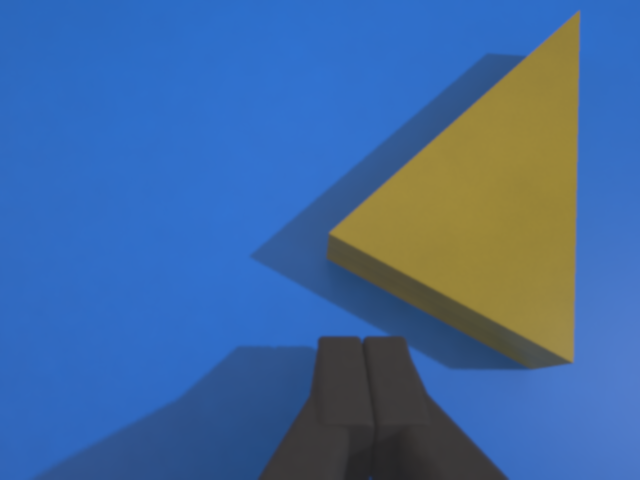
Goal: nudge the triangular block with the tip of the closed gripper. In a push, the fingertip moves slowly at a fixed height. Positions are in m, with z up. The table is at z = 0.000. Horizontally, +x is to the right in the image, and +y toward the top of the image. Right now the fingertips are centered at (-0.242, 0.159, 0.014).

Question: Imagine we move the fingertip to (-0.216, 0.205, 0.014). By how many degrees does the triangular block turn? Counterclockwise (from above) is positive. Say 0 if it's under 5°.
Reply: -8
